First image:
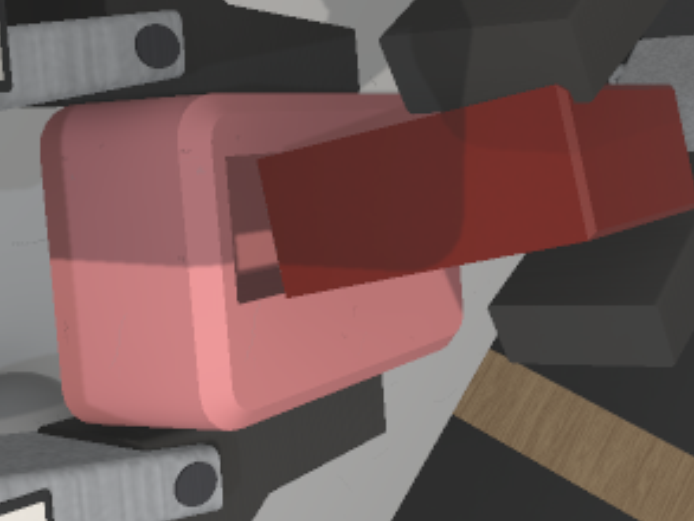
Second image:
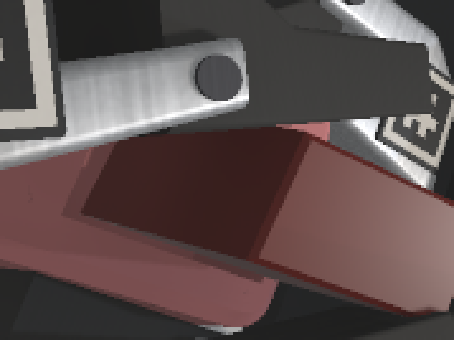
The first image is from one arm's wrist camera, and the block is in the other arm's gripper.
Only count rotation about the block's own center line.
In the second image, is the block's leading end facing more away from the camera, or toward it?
away

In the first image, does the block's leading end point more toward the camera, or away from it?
away

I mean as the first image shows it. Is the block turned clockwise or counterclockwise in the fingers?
clockwise

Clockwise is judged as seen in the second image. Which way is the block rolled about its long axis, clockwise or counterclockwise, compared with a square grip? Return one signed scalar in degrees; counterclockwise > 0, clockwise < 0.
-28
